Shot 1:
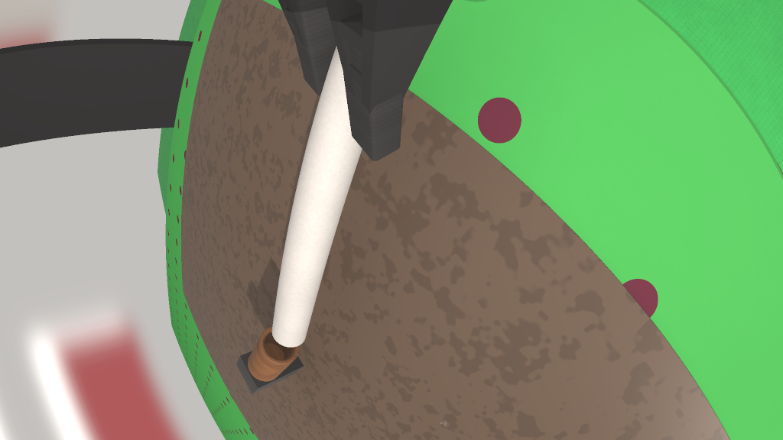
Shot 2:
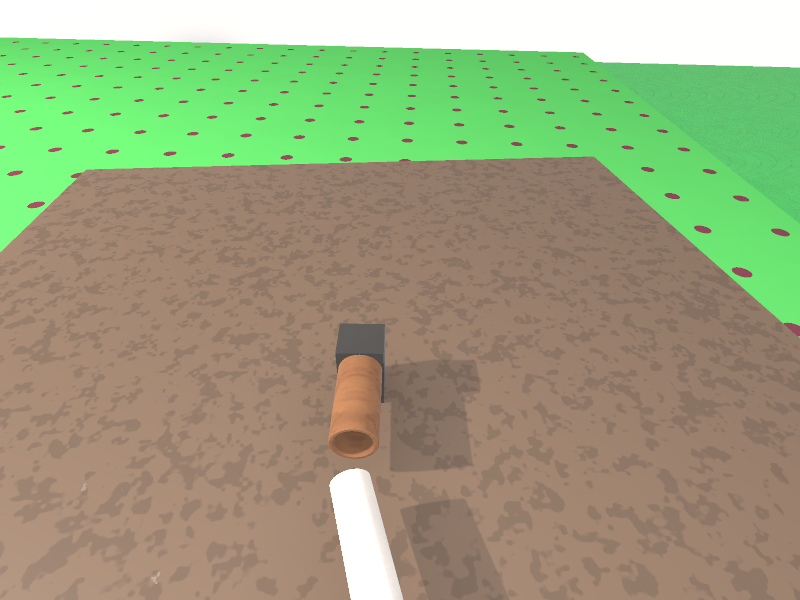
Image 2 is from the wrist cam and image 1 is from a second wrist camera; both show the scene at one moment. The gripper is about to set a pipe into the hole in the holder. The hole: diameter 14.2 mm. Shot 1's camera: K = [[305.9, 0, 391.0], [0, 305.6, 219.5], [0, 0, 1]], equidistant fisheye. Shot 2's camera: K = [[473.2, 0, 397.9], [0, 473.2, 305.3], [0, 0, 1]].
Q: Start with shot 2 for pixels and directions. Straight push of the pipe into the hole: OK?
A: Not yet. Tilt the pipe's back end 16 deg left and 2 deg away from the camera, pivoting on its leading end. Then slide it straight in.

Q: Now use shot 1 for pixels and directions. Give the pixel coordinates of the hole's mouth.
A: (280, 344)

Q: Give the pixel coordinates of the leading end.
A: (288, 332)

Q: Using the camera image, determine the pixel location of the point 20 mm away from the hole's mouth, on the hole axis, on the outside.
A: (292, 328)

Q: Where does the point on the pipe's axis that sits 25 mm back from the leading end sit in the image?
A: (297, 291)

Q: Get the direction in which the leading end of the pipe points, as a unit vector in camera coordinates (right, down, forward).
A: [-0.34, 0.82, 0.47]

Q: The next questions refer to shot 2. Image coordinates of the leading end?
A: (350, 481)

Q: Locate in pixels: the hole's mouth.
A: (353, 444)

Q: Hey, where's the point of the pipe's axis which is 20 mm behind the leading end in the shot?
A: (363, 539)

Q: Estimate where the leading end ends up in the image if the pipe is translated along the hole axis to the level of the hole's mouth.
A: (353, 444)

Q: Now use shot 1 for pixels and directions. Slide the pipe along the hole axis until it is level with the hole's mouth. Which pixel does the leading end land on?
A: (280, 344)
